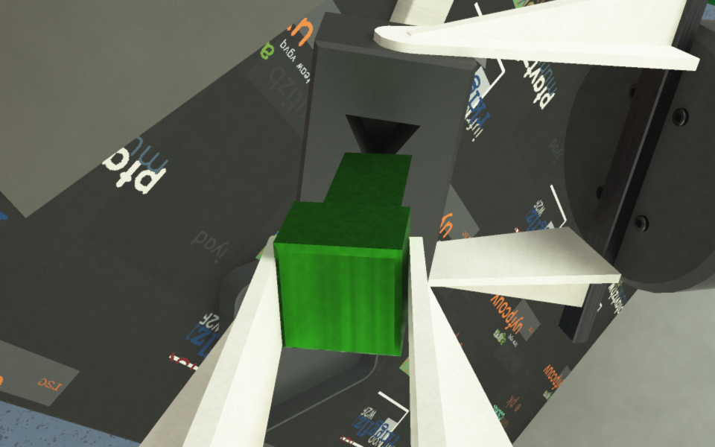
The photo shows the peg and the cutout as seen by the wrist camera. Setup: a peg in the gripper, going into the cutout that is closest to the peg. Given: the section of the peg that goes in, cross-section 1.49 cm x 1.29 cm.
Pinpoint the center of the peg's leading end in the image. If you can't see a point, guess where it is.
[378, 170]
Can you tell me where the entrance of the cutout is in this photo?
[379, 140]
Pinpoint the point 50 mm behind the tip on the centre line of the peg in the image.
[341, 292]
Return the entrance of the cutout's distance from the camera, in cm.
17.8 cm
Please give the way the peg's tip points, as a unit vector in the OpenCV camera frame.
[0.15, -0.46, 0.87]
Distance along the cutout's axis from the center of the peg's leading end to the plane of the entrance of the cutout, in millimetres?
16.8 mm
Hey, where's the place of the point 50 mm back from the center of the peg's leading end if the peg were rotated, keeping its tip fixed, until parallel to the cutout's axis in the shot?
[372, 296]
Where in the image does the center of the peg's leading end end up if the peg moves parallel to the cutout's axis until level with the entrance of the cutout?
[380, 141]
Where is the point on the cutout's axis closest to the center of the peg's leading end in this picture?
[378, 168]
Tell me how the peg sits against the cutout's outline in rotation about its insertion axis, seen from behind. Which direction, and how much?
Counterclockwise, 9 degrees
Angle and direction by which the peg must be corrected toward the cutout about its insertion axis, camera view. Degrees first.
9° clockwise
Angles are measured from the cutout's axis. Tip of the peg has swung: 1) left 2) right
2
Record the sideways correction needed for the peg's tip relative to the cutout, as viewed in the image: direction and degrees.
Left, 6°
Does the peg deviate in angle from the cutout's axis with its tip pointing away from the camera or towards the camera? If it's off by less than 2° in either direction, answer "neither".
neither
